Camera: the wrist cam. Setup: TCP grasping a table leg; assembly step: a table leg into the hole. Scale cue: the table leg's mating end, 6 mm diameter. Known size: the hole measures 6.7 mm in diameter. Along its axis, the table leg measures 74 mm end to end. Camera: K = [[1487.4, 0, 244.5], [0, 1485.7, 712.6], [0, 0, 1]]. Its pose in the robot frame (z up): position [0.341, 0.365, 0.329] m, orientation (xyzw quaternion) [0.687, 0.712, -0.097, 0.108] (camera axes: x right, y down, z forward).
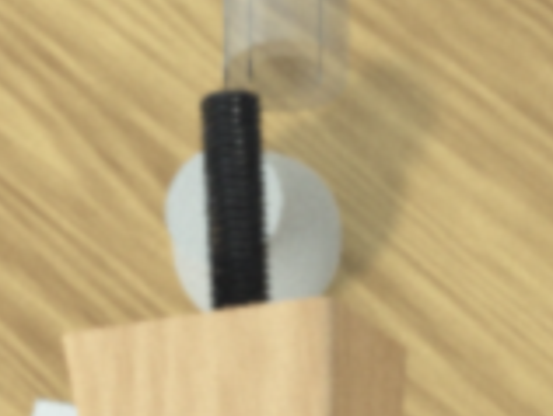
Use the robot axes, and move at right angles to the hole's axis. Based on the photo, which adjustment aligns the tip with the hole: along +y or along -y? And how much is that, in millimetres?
+y, 5.6 mm
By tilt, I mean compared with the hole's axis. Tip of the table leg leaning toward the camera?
Yes
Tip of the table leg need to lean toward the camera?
No
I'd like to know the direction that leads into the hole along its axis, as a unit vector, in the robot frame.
[-0.98, -0.08, -0.17]
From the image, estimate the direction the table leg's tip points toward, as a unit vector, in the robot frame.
[-1.00, -0.08, 0.03]
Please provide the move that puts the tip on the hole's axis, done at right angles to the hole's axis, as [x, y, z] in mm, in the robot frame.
[-0.6, 5.6, 1.0]
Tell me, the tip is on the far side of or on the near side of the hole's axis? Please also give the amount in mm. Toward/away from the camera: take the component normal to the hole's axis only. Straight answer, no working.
Far side, 2.5 mm
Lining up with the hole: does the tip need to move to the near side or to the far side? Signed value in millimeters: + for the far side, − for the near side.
-2.5
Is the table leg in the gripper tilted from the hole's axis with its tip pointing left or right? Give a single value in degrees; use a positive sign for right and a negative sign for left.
-3.3
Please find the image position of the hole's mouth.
(285, 77)
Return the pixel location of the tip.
(230, 100)
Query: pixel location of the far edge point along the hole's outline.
(285, 98)
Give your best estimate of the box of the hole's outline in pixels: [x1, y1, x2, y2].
[249, 55, 322, 98]
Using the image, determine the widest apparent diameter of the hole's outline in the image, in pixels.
73 px
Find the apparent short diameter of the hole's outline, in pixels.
43 px
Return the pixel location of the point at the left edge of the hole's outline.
(249, 77)
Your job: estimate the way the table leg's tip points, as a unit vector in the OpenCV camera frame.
[-0.05, -1.00, -0.02]
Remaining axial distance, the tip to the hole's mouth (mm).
0.6 mm
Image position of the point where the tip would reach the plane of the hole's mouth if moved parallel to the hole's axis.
(230, 93)
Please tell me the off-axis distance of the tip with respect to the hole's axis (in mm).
5.7 mm
